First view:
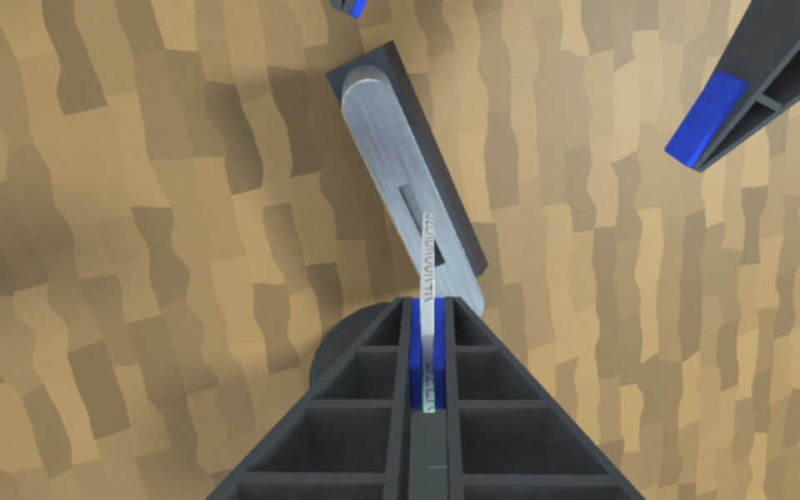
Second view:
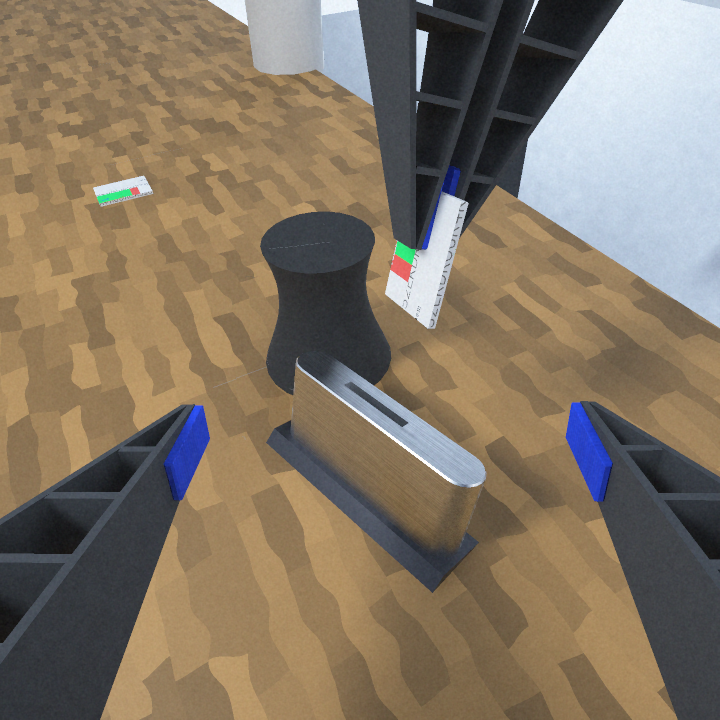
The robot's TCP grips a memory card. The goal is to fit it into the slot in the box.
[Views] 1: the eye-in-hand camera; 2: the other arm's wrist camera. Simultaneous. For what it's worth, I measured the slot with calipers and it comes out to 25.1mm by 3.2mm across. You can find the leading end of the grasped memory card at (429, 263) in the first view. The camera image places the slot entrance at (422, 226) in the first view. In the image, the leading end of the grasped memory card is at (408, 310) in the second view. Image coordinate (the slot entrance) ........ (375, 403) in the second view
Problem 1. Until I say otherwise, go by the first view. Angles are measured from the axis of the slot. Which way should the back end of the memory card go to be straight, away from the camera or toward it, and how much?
Toward the camera, 5 degrees.

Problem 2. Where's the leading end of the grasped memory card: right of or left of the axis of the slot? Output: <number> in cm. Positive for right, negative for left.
-0.1

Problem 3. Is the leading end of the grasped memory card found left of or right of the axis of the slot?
Left

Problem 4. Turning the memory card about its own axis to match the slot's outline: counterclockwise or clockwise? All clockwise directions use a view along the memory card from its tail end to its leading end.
Counterclockwise

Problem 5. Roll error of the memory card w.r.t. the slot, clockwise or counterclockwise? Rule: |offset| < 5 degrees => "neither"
Clockwise

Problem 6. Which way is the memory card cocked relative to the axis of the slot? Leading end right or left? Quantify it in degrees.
Right, 8 degrees

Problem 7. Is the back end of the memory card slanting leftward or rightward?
It slants leftward.

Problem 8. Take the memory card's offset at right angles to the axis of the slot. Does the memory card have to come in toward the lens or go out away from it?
out

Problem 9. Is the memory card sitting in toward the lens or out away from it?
in
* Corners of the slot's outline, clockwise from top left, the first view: (397, 187), (409, 182), (445, 262), (434, 267)
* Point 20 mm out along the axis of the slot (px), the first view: (431, 254)
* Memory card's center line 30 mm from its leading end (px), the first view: (427, 352)
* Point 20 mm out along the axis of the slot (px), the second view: (385, 350)
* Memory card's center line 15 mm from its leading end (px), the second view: (421, 257)
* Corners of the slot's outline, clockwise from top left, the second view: (343, 384), (350, 381), (408, 422), (402, 427)
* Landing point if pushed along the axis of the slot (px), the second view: (387, 411)
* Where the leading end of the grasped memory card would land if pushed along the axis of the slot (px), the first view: (414, 210)
